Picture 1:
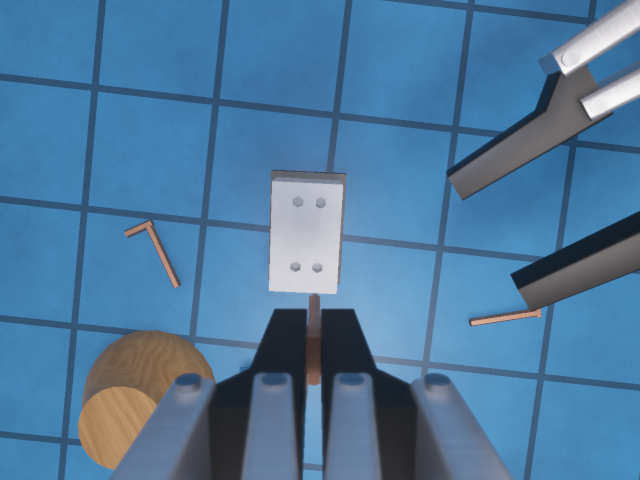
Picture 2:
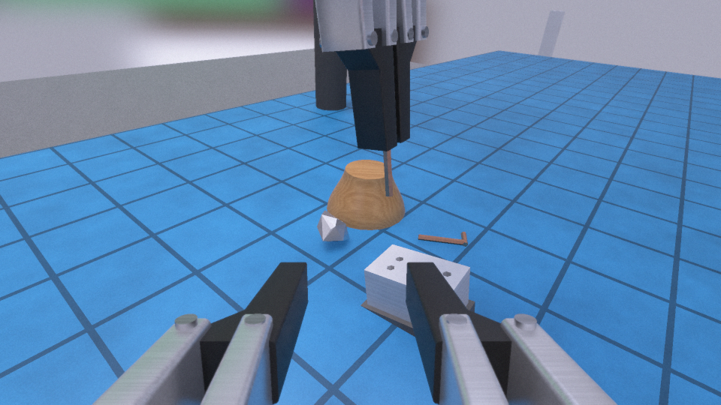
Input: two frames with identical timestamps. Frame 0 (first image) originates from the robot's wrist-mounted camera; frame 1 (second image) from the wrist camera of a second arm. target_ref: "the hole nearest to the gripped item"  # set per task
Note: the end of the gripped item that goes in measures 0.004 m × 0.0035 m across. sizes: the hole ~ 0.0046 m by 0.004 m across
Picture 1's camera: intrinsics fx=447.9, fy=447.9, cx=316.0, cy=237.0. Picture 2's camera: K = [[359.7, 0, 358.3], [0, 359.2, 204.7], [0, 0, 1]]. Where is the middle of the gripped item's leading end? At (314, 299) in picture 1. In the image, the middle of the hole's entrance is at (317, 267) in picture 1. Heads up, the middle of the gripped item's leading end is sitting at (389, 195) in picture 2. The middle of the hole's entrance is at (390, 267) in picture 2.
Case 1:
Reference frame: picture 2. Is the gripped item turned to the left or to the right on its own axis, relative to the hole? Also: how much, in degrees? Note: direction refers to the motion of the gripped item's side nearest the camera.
3 degrees right

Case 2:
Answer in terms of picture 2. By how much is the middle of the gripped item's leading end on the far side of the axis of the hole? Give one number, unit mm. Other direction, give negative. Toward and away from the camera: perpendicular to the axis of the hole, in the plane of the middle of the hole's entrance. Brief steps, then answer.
Picture 2: leading end at (389, 195), hole at (390, 267)
Picture 1: leading end at (314, 299), hole at (317, 267)
Let g be the gap along the axis, d the offset away from picture 2's camera, and s the offset to the right in picture 2
s ≈ 1.4 mm
In picture 2 it looks 34.2 mm out along the axis: 0.81 g + 0.58 d = 34.2
In picture 1 it looks -1.0 mm across the axis (right is positive): -0.86 d - 0.5 s = -1.0
Solving: g = 42.0 mm, d = 0.3 mm
Final answer: +0.3
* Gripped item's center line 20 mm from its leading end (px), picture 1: (314, 322)
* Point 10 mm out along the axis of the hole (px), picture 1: (317, 274)
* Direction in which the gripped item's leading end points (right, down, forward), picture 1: [0.00, -0.20, 0.98]
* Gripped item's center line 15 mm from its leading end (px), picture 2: (387, 166)
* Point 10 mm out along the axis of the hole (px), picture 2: (389, 251)
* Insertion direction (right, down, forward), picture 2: [0.09, 0.90, 0.43]
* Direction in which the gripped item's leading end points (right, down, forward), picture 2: [0.09, 0.90, 0.43]
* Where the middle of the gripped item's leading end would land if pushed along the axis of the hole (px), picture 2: (393, 266)
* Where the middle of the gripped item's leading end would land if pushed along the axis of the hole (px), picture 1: (314, 265)

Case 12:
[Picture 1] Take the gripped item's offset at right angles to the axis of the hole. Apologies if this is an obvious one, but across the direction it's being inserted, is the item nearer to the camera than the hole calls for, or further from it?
nearer

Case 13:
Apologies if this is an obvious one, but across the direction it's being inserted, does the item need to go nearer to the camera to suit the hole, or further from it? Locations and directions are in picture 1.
further
